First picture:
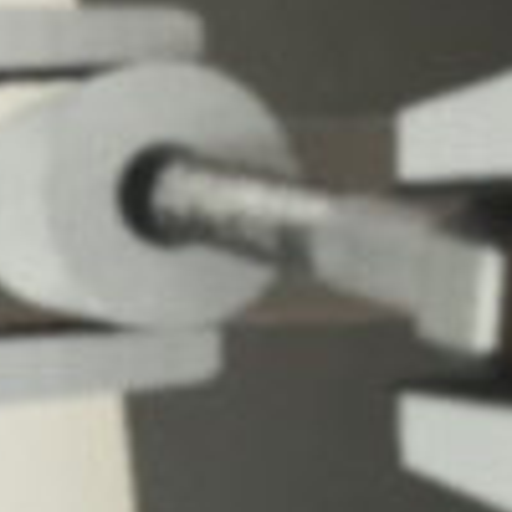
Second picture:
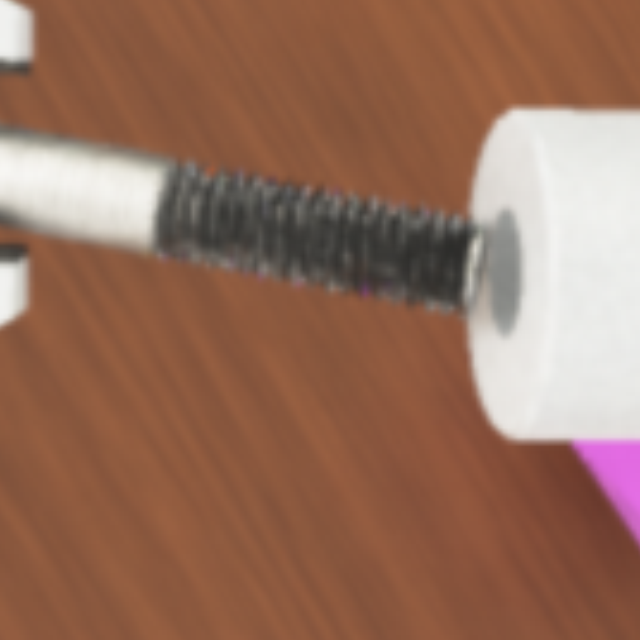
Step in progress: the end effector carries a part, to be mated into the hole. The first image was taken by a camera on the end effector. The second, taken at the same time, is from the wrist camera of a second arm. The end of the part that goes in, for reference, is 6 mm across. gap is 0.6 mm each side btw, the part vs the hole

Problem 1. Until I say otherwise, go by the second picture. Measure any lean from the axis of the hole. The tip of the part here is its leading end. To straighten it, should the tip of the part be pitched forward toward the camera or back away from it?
The tip should be pitched back away from the camera.

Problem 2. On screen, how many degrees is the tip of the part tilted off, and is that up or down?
10.3°, down

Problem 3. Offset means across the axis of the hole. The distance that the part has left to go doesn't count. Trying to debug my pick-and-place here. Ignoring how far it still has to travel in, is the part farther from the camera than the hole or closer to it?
Farther
